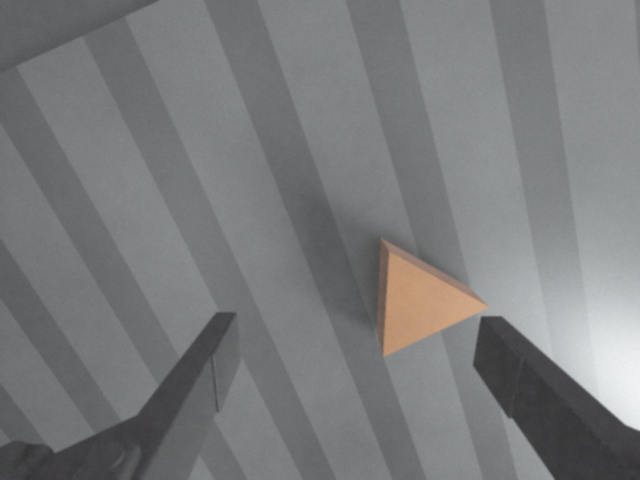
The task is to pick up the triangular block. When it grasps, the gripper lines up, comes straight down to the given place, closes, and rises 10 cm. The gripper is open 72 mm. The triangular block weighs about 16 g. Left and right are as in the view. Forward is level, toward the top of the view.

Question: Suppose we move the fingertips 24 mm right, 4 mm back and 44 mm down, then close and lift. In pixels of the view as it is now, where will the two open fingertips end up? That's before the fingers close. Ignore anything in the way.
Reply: (319, 287) and (484, 289)

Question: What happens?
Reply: It's held firmly, and lifts cleanly.
